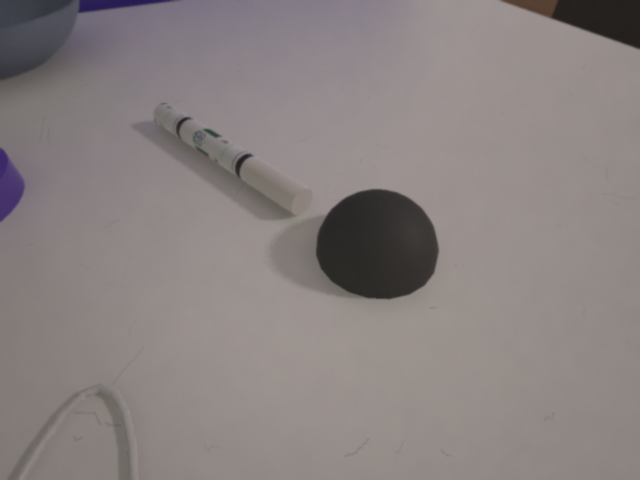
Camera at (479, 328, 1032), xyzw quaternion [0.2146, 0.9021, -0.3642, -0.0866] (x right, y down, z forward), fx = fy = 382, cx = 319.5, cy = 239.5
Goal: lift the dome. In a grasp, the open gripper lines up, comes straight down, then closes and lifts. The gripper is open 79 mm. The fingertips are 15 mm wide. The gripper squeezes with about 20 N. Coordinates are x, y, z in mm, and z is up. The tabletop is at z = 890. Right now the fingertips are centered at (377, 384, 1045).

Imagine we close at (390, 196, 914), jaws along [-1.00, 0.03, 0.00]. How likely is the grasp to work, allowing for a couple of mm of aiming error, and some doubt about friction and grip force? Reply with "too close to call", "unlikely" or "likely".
unlikely

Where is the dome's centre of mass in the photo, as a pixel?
(378, 233)
